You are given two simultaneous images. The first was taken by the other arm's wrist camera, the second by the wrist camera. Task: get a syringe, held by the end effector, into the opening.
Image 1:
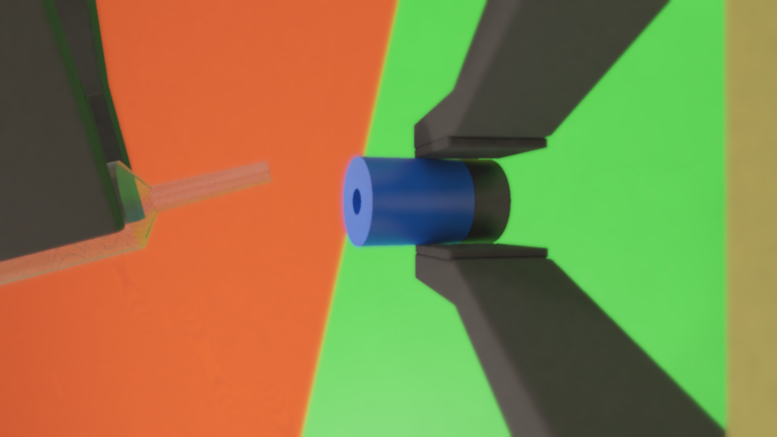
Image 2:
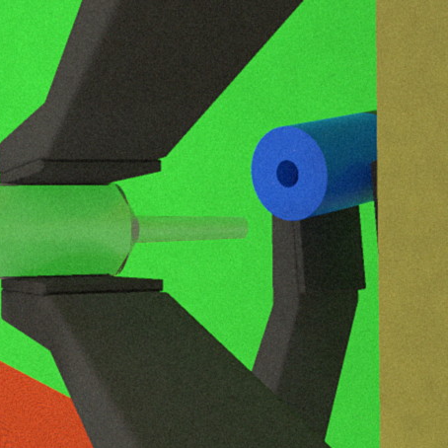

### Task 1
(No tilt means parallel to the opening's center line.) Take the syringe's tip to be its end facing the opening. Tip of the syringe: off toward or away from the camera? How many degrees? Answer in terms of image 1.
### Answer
Toward, 10°
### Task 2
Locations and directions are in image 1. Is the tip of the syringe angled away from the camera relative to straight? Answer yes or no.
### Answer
no
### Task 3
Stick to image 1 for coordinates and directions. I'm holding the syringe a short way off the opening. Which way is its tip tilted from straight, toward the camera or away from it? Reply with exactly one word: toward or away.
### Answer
toward
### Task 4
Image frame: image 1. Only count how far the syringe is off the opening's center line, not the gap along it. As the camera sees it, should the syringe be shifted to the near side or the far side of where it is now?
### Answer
the far side
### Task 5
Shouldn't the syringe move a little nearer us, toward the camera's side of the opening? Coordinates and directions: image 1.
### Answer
No
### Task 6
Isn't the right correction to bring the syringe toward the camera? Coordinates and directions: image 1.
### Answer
No
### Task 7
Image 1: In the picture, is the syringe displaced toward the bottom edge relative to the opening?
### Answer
No
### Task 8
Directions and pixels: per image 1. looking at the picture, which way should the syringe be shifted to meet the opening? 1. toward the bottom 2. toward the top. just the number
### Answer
1
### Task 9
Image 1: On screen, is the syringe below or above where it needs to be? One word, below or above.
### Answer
above
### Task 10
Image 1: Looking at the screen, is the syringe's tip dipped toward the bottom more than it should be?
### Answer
No
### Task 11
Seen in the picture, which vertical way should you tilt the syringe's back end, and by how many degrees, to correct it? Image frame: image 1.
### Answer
Up, 15°
